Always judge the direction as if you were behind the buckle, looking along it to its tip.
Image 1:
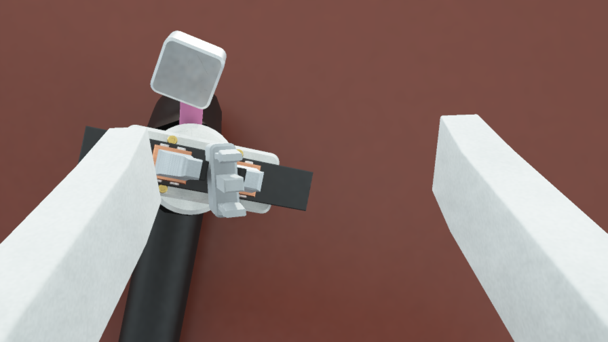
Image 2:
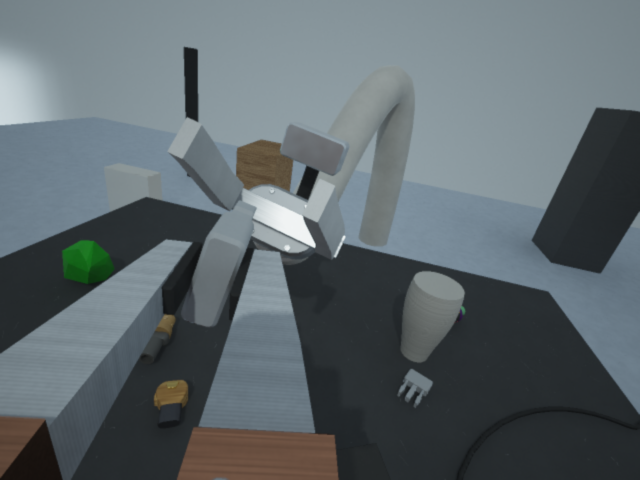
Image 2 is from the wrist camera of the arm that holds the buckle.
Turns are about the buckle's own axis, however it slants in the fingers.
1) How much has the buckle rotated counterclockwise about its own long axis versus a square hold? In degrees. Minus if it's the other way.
-16
